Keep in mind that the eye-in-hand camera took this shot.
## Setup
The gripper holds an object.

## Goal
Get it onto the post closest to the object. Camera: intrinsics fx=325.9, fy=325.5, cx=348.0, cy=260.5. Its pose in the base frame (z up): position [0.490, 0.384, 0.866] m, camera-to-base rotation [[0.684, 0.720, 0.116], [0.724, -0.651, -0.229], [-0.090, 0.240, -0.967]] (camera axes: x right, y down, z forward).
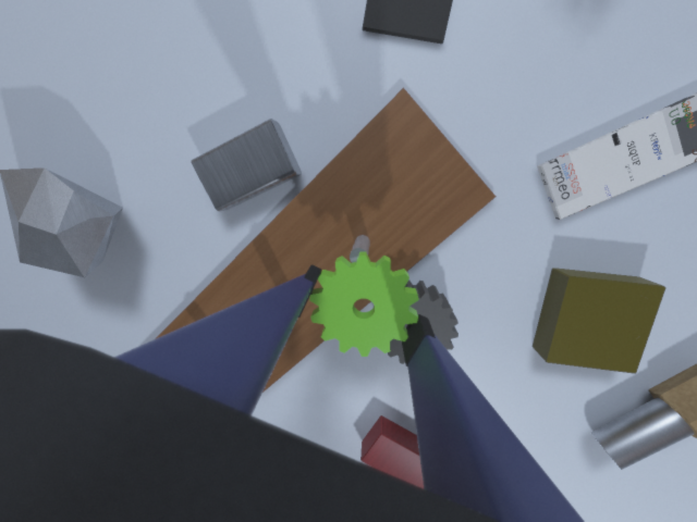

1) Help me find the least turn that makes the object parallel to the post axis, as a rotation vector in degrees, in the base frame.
[-1, -3, 0]

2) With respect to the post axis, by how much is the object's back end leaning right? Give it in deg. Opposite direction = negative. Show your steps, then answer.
Leading end at [363, 302]
10 mm back along its center line: [363, 311]
If it were straight, that would be at [362, 310]
The difference has a component of 0.7 px right
At about 2.31 px/mm, that's 0.7 / 2.31 = 0.3 mm
Its back end leans asin(0.3 / 10) = 2° that way, so its leading end points left
Final answer: 2

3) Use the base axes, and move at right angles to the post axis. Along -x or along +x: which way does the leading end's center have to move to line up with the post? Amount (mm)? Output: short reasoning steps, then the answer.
Move right ≈ -6.1 mm, along [0.79, 0.61, 0.00]
Move to the far side ≈ -18.1 mm, along [0.61, -0.79, 0.00]
x: -6.1 × 0.79 + -18.1 × 0.61 = -15.9 mm
Final answer: -x, 15.9 mm

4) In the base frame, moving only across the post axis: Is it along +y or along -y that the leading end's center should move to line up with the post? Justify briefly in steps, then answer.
Move right ≈ -6.1 mm, along [0.79, 0.61, 0.00]
Move to the far side ≈ -18.1 mm, along [0.61, -0.79, 0.00]
y: -6.1 × 0.61 + -18.1 × -0.79 = 10.6 mm
Final answer: +y

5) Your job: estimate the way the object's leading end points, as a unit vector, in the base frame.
[-0.05, 0.01, -1.00]

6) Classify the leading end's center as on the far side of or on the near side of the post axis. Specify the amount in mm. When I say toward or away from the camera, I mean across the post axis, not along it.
Far side, 18.1 mm

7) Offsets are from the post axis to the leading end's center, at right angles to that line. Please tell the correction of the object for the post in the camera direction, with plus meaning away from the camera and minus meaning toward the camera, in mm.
-18.1 mm

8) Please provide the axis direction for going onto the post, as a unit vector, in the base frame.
[0.00, 0.00, -1.00]

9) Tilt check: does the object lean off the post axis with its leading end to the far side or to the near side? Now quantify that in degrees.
Near side, 2°

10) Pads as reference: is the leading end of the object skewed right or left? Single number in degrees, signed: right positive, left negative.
0

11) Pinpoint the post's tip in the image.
[358, 257]

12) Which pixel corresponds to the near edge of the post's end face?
[360, 248]

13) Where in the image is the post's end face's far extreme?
[357, 265]

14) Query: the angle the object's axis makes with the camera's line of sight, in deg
24°

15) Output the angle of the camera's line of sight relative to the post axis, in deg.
14°

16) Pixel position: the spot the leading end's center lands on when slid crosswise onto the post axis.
[357, 262]

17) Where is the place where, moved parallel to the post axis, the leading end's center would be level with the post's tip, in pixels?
[364, 294]

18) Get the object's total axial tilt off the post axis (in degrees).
3°
